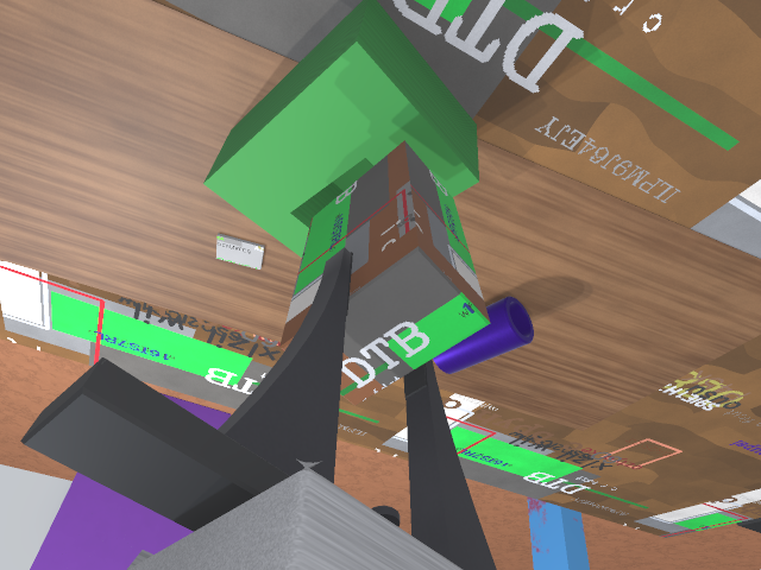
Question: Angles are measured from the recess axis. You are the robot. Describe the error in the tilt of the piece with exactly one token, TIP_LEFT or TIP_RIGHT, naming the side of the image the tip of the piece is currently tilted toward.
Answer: TIP_LEFT
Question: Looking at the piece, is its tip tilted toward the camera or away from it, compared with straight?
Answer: away
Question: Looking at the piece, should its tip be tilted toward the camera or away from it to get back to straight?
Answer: toward
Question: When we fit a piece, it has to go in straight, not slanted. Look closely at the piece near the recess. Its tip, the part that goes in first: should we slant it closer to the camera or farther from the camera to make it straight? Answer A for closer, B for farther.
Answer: A
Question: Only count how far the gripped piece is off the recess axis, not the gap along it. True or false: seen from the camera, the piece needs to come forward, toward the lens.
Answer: False
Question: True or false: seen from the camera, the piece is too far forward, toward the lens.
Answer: True
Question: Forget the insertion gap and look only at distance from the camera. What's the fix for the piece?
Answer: Move it away from the camera.
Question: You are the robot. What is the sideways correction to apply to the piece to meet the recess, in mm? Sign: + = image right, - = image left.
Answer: -14.0 mm
